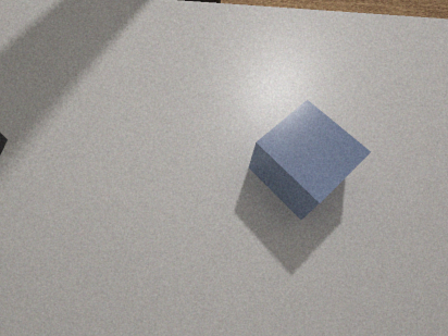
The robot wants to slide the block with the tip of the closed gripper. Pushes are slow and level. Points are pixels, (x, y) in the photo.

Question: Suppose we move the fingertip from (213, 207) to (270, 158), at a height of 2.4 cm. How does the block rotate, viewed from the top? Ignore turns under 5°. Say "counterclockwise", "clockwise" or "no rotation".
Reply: clockwise
